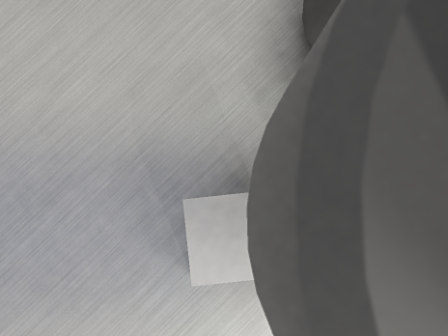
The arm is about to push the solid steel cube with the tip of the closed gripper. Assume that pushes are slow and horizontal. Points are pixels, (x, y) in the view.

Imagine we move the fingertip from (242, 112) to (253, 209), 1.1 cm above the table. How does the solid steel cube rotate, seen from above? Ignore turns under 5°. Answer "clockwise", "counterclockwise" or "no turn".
clockwise
